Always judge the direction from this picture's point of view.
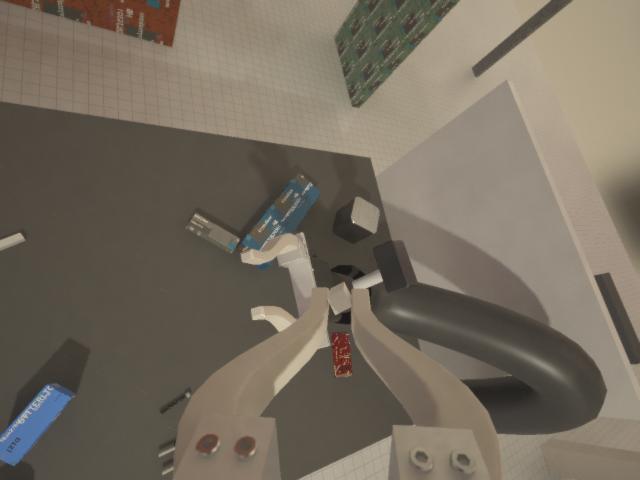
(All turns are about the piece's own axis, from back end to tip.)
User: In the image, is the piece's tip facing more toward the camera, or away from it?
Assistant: Away
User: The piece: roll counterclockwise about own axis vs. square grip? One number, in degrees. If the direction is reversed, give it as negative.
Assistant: 28
